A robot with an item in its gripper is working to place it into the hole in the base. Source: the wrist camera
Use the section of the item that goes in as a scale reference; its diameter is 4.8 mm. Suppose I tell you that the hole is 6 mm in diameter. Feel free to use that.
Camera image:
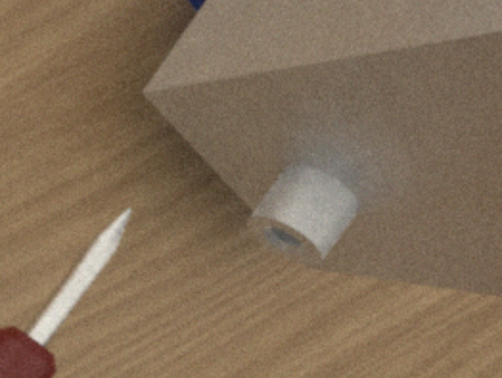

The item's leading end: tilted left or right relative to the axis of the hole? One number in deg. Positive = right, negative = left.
1
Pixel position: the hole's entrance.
[283, 241]
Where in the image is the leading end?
[130, 208]
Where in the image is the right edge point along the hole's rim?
[298, 250]
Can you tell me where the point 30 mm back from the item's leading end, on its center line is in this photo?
[25, 351]
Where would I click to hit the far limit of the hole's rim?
[278, 245]
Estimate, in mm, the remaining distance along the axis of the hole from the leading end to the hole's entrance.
10.4 mm
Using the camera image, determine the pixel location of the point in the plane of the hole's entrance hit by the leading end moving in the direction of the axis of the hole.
[166, 157]
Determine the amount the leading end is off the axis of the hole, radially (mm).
24.6 mm
